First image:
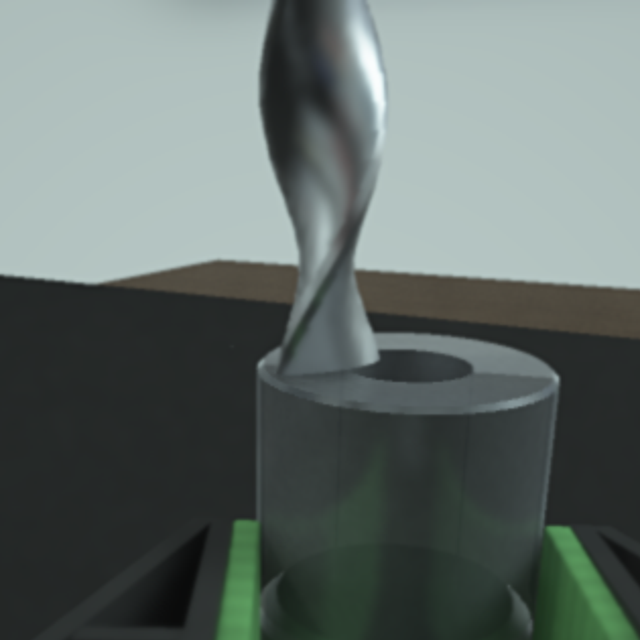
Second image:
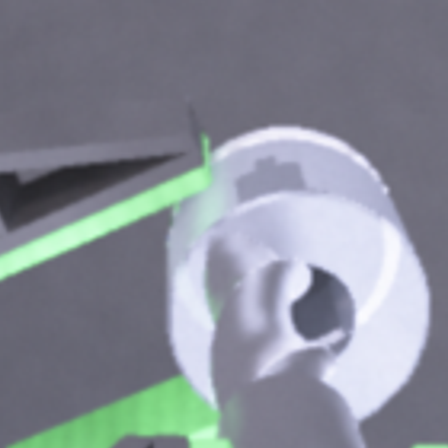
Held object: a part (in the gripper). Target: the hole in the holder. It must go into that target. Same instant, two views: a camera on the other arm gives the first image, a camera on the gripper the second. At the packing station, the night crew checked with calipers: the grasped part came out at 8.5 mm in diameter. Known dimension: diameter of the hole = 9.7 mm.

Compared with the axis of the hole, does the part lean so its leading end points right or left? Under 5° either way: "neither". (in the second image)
neither
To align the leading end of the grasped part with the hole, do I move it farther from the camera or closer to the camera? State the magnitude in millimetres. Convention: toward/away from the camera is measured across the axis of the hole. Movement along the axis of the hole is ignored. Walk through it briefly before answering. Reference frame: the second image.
The second image: leading end at x=254, y=267, hole at x=298, y=319
The first image: leading end at x=328, y=364, hole at x=407, y=364
Let g be the gap along the axis, d the offset away from the second image's camera, and s the offset to the right in the second image
s ≈ -2.8 mm
In the second image it looks -4.9 mm out along the axis: 0.35 g + 0.94 d + 0.03 s = -4.9
In the first image it looks -0.3 mm out along the axis: 0.97 g - 0.03 d + 0.24 s = -0.3
Solving: g = 0.2 mm, d = -5.2 mm
Answer: farther, 5.2 mm
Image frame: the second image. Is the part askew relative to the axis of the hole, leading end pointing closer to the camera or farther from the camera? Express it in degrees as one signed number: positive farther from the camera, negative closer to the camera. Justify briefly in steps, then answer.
If it were straight, the part would be seen about 18° from end-on
It's seen about 15° from end-on
Its tail end leans 18 - 15 = 3° closer to the camera, so its leading end points farther from the camera
Answer: 3
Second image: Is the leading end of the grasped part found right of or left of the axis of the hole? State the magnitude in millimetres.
left, 2.8 mm
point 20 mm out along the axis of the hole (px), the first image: x=424, y=67
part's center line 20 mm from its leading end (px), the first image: x=322, y=60
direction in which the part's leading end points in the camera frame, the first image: [0.02, 0.94, 0.34]
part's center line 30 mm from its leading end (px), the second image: x=276, y=388
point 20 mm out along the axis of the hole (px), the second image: x=318, y=413
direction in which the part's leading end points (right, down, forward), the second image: [0.00, -0.34, 0.94]
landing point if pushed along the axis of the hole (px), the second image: x=254, y=265
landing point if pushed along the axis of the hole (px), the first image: x=328, y=368
